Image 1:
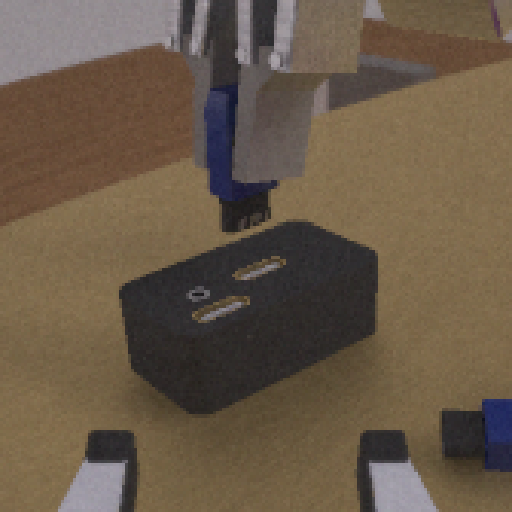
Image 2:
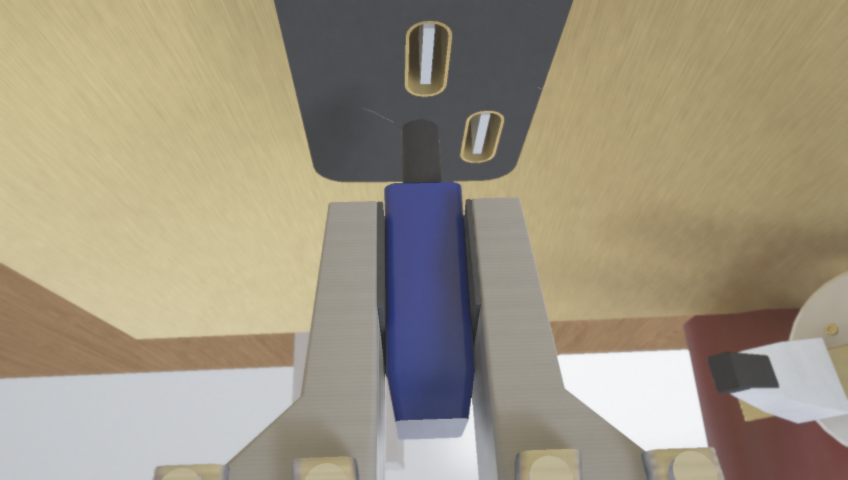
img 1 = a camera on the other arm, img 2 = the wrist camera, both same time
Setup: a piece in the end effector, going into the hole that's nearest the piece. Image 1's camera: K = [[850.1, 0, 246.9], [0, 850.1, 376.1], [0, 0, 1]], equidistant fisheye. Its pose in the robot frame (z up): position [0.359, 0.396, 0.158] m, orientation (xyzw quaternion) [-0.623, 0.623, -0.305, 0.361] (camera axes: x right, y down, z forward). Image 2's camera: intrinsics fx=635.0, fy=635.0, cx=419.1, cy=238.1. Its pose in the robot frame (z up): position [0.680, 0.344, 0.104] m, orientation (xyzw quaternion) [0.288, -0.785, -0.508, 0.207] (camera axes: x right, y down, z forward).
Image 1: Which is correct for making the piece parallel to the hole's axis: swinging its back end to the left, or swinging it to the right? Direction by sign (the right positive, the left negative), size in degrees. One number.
-2
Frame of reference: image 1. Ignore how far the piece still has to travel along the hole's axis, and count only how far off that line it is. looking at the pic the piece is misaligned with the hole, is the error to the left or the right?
to the left
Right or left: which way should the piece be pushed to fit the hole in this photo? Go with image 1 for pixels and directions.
It should be pushed to the right.
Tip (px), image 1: [246, 224]
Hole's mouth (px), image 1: [260, 268]
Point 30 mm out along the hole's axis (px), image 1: [254, 186]
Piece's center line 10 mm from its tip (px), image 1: [245, 196]
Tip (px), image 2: [419, 151]
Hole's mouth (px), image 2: [427, 61]
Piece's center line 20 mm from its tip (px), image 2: [424, 257]
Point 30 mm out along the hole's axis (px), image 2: [434, 212]
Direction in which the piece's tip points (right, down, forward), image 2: [-0.03, -0.90, 0.43]
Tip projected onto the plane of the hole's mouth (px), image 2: [416, 72]
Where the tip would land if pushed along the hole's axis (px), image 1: [250, 270]
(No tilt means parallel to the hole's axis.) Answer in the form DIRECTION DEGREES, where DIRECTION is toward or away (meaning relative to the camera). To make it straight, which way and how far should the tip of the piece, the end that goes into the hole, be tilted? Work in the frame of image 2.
toward 2
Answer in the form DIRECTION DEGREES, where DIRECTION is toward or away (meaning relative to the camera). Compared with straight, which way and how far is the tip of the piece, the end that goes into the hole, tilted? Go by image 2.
away 2
